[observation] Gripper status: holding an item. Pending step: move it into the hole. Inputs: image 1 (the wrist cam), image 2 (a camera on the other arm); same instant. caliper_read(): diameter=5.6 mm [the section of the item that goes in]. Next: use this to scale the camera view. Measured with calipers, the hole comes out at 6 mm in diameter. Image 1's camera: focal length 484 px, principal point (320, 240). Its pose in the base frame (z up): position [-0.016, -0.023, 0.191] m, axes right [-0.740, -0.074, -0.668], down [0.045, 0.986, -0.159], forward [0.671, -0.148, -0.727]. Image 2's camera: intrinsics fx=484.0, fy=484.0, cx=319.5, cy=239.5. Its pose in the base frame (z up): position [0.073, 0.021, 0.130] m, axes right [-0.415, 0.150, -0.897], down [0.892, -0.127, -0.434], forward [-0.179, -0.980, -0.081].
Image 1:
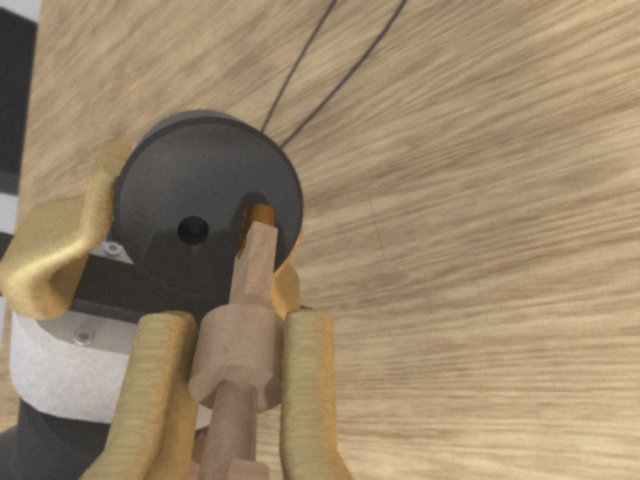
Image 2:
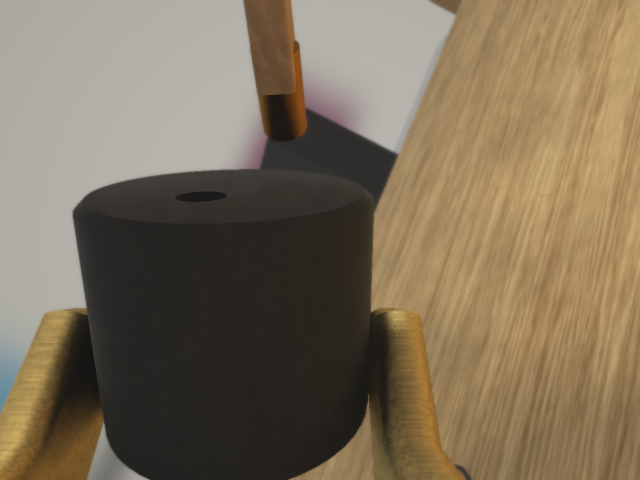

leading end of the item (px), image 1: (259, 214)
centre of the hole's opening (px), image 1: (193, 231)
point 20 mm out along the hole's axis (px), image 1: (197, 267)
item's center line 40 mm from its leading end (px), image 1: (233, 428)
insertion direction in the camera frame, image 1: [-0.27, -0.30, 0.92]
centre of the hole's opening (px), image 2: (201, 196)
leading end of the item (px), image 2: (285, 129)
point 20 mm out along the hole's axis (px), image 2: (187, 9)
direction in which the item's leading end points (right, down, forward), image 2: [0.06, 0.69, 0.72]
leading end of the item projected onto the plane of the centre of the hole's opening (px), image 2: (286, 183)
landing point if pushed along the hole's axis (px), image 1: (253, 205)
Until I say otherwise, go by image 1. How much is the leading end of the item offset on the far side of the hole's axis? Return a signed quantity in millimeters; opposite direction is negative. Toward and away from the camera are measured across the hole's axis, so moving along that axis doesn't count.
-1.0
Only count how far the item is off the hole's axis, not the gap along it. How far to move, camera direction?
1.0 mm away from the camera.
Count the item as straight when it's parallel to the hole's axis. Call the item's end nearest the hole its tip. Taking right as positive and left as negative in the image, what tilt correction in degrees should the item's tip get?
-20°
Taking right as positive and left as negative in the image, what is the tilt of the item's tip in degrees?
20°
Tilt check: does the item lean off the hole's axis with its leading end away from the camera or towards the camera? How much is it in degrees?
towards, 22°
